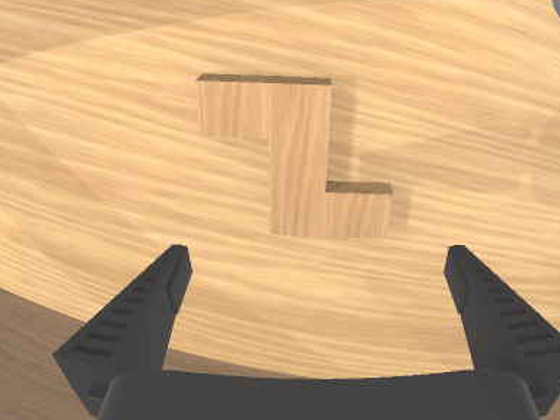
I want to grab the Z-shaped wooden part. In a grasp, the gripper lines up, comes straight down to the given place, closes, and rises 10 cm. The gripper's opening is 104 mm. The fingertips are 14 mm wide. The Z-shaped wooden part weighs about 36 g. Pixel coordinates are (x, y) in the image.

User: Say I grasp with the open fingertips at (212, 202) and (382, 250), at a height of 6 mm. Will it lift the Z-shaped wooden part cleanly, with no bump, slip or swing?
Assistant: No
